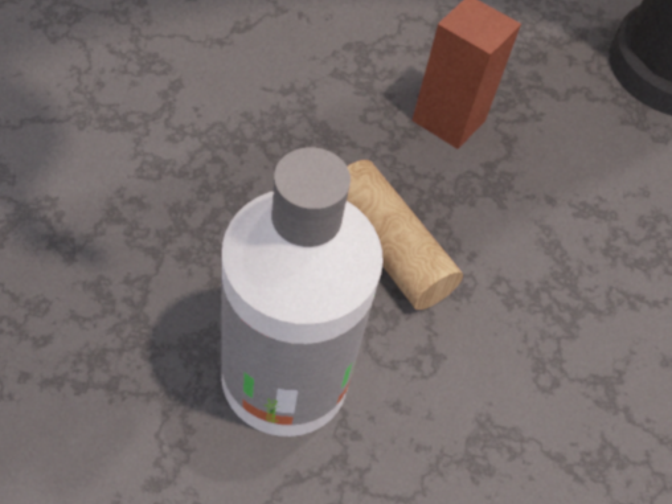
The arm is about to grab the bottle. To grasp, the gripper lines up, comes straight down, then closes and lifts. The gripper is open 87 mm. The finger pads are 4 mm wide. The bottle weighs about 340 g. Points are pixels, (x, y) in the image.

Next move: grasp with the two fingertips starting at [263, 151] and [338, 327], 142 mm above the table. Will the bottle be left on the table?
No.
